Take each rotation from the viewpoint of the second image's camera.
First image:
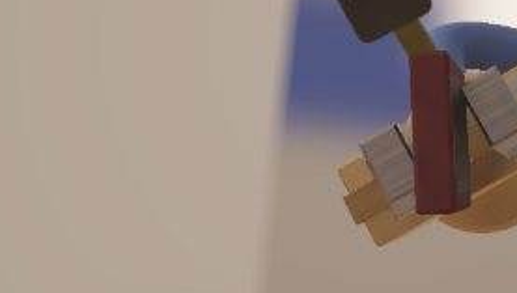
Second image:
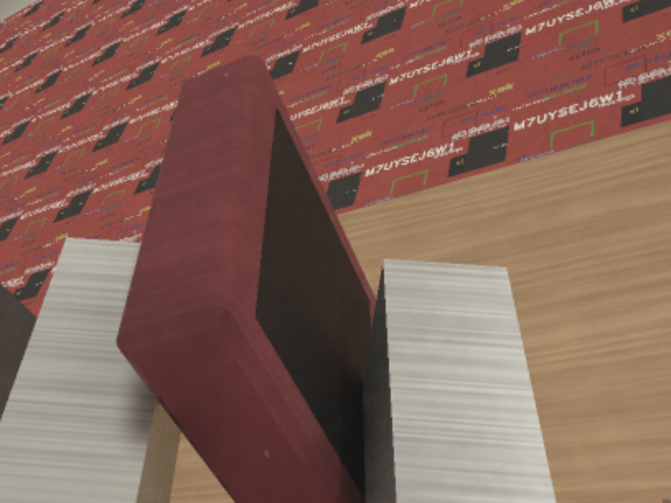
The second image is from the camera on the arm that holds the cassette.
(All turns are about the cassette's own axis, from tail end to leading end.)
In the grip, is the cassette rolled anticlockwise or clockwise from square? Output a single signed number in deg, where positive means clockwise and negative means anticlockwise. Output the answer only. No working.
-26.5
